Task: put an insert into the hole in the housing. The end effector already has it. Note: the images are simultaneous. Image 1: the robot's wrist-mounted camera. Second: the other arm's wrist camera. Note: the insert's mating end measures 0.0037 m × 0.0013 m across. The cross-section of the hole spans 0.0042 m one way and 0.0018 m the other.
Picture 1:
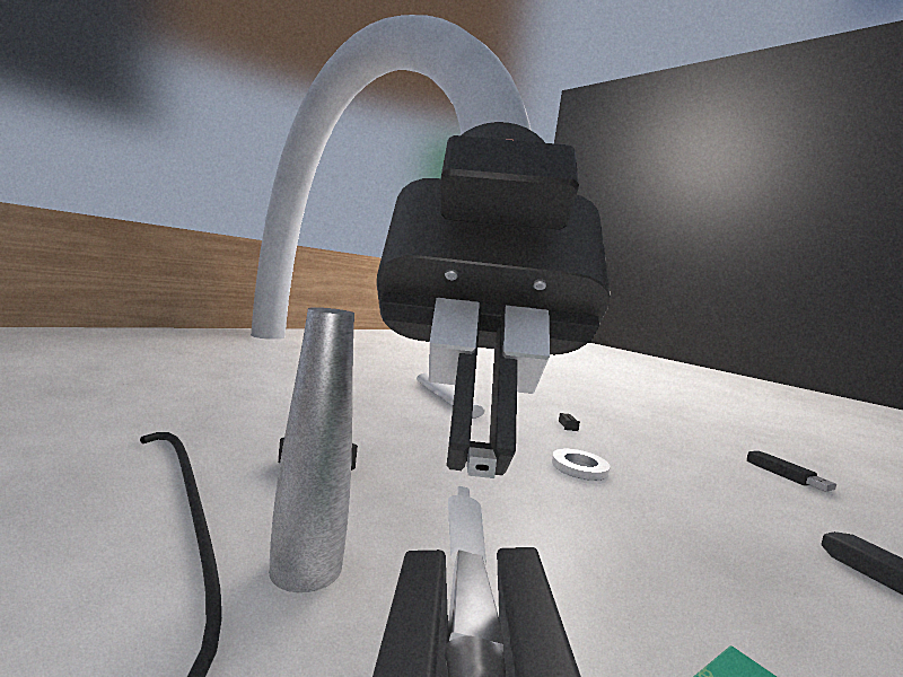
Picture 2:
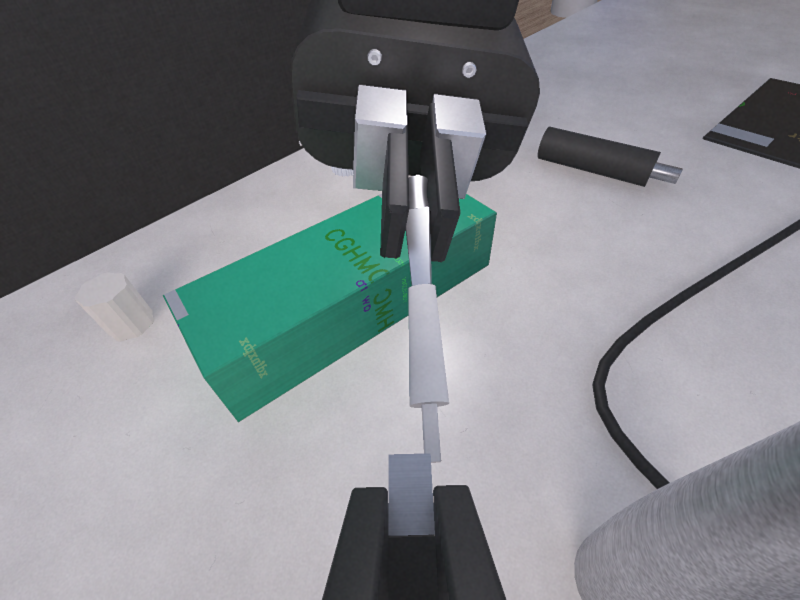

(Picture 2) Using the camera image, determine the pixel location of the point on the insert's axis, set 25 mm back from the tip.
[426, 356]
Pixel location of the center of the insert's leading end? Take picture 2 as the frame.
[432, 462]
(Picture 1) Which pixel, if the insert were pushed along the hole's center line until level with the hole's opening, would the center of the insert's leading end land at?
[463, 488]
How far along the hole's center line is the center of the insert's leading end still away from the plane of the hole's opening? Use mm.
0.2 mm
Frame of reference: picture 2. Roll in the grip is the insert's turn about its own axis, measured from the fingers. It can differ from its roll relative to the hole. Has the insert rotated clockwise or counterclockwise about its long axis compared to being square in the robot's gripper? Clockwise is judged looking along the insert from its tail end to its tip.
clockwise
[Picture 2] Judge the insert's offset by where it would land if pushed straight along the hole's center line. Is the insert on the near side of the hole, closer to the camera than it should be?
No
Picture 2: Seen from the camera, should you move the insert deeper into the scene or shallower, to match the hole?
Shallower
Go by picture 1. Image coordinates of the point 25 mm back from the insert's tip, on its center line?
[465, 520]
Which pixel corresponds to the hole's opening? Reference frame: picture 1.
[482, 467]
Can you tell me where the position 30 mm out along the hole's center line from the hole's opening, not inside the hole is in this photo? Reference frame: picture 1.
[489, 499]
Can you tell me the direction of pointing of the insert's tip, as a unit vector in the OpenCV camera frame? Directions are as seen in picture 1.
[-0.01, 0.03, 1.00]
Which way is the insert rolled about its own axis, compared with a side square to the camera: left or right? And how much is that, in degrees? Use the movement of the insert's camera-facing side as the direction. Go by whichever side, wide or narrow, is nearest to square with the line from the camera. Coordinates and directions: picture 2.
Unclear from this view: probably between 26° left and 2° right. I'd look again from closer, or from another side.
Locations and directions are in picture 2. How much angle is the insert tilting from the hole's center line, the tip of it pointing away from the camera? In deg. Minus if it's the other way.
-1
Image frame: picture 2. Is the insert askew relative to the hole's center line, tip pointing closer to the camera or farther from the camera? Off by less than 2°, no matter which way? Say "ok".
ok
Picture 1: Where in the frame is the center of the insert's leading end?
[463, 488]
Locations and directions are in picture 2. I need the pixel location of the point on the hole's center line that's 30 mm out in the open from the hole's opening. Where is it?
[406, 325]
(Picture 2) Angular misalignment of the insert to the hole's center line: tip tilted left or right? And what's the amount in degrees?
0°
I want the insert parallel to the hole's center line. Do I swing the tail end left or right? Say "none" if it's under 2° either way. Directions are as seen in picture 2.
none
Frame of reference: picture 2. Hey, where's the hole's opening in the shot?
[409, 456]
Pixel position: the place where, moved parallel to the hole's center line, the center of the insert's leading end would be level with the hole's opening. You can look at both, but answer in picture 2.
[432, 463]
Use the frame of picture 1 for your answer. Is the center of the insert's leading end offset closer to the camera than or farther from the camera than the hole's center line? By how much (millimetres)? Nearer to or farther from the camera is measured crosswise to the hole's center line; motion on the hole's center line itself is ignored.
5.6 mm farther
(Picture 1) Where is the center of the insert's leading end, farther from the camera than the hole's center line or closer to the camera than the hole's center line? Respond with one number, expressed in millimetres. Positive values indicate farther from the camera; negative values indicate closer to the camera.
+5.6
